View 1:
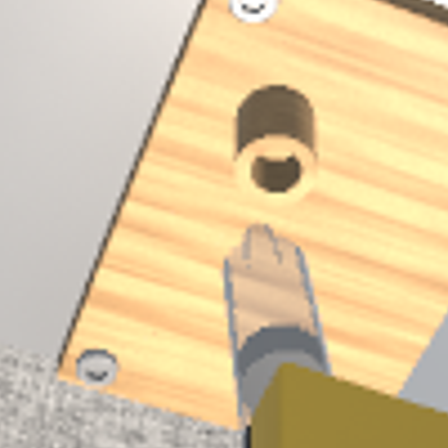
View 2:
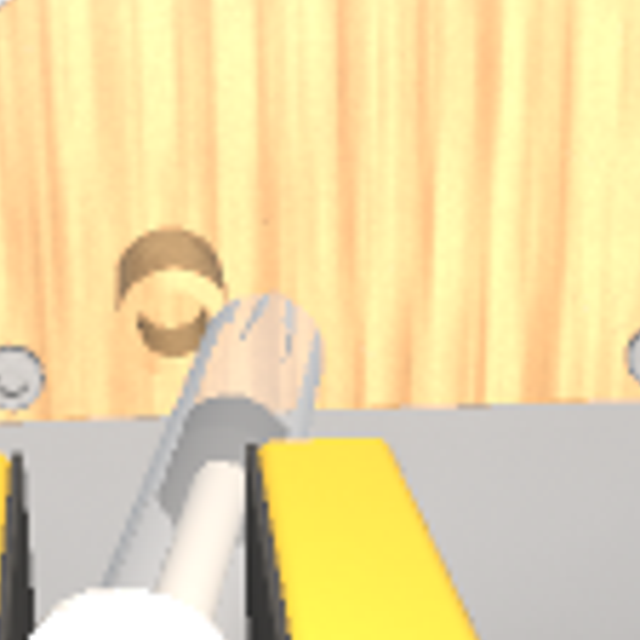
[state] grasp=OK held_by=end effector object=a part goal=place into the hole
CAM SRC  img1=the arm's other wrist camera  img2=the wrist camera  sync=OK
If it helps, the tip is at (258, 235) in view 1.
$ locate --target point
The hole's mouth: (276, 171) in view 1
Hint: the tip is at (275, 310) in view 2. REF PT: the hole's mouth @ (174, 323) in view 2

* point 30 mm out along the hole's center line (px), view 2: (188, 452)
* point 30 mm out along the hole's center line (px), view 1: (277, 313)
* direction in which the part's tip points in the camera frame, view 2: [0.21, -0.45, 0.87]
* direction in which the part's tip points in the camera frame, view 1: [-0.09, -0.53, 0.84]

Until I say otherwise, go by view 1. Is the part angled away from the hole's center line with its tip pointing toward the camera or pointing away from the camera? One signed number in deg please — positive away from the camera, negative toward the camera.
10
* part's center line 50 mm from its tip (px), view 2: (201, 548)

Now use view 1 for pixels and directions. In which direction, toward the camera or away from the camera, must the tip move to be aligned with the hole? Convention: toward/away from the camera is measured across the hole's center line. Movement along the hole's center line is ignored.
toward
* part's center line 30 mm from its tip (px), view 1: (277, 345)
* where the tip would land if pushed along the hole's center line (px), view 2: (274, 307)
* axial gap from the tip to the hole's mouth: 1.1 mm
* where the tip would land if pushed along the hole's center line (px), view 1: (258, 230)

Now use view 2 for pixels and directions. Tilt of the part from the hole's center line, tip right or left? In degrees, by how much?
right, 11 degrees

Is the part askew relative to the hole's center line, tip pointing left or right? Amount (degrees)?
right, 11 degrees
